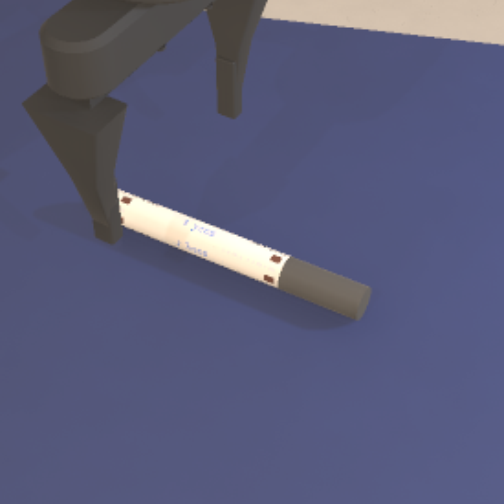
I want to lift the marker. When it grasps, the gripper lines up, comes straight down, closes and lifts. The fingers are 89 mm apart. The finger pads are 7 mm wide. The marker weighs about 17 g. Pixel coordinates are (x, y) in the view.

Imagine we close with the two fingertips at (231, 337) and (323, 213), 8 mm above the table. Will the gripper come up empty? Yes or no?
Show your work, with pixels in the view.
Way in: clear.
The fingers overlap it by 9 mm from their tips.
Width at the pads: 15 mm
Once gripped, the pads press on it about 5° from head-on.
Weight: about 17 g
Center of mass: (230, 250), 28 mm horizontally from the middle of where it's gripped
The pads can hold that.
Answer: No
